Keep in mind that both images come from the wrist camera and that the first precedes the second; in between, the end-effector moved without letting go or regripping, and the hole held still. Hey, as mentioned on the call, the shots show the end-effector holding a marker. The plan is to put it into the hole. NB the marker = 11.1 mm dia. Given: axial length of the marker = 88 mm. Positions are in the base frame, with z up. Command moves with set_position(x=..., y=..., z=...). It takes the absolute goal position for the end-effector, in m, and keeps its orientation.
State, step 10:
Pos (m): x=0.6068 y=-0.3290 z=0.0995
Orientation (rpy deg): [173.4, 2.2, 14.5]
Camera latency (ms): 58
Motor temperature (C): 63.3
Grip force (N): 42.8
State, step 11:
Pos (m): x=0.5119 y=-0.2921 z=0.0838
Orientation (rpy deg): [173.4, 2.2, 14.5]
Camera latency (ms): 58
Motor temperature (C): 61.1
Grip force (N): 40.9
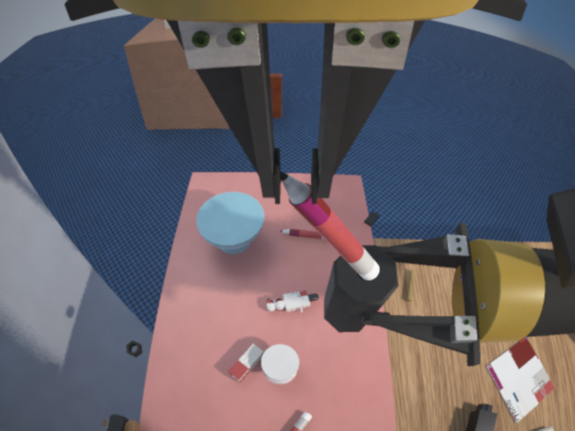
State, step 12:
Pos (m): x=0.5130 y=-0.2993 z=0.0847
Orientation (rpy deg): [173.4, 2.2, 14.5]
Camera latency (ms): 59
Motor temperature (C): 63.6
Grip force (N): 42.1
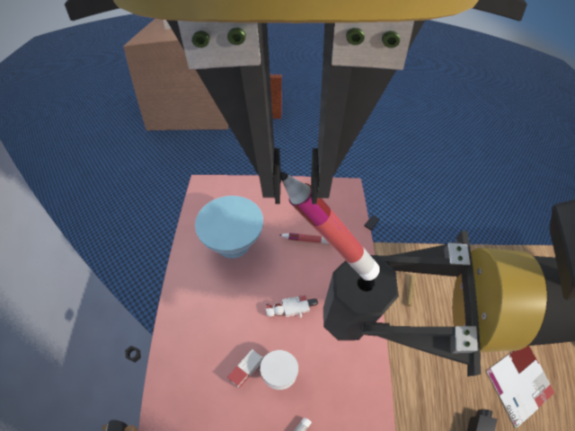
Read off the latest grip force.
42.1 N
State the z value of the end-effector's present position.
0.0847 m
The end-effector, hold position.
set_position(x=0.5130, y=-0.2993, z=0.0847)
